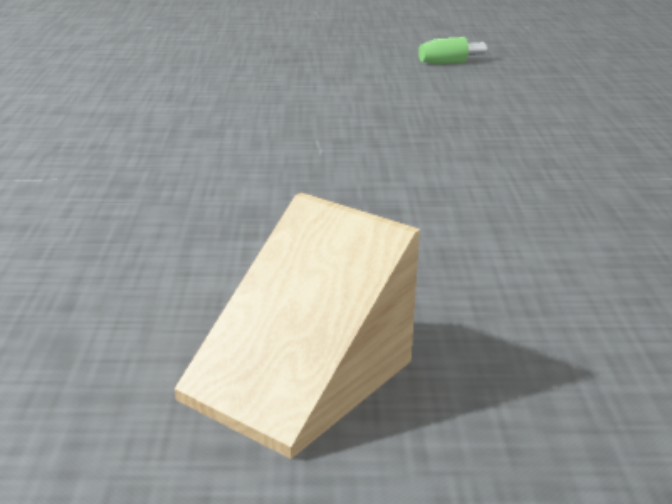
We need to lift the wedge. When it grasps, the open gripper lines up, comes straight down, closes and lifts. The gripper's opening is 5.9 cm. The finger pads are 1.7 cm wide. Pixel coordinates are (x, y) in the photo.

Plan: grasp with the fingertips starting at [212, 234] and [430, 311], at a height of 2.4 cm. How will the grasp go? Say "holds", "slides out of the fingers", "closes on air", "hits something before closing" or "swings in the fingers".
holds
